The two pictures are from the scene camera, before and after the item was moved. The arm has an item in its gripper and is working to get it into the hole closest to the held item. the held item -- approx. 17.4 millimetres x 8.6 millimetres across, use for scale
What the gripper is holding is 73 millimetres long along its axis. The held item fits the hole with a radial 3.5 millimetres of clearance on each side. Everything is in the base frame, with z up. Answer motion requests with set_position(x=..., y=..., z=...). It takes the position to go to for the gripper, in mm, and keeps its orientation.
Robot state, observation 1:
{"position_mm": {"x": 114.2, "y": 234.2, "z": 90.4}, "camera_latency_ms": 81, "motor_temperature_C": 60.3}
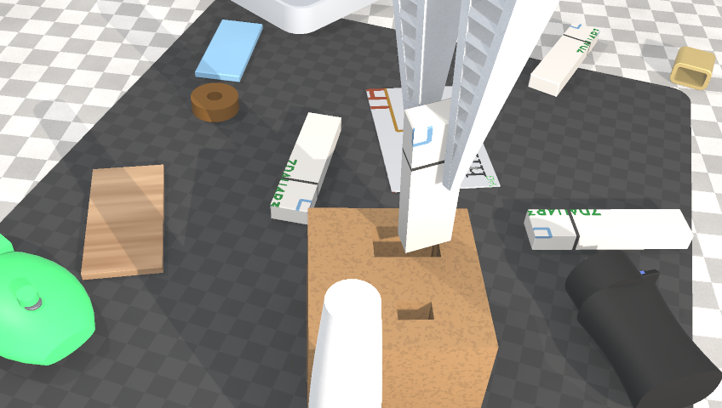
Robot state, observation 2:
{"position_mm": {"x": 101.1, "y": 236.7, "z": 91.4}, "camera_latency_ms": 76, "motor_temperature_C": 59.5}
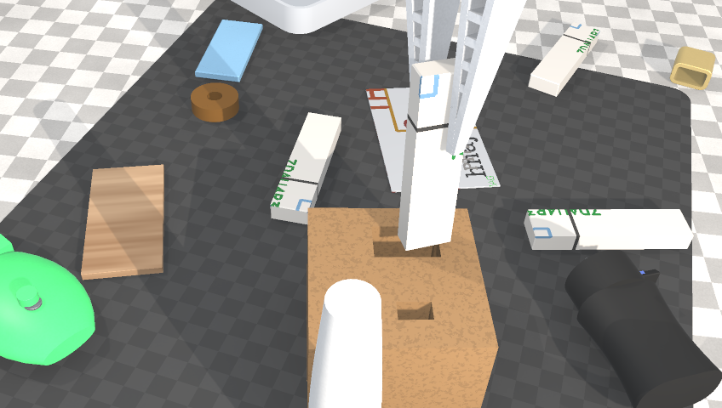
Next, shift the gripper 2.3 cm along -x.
set_position(x=78.1, y=236.7, z=91.4)
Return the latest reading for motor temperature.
59.5 C
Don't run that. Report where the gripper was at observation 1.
{"x": 114.2, "y": 234.2, "z": 90.4}
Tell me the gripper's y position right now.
236.7 mm
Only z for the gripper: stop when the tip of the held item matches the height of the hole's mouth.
set_position(x=101.1, y=236.7, z=90.1)
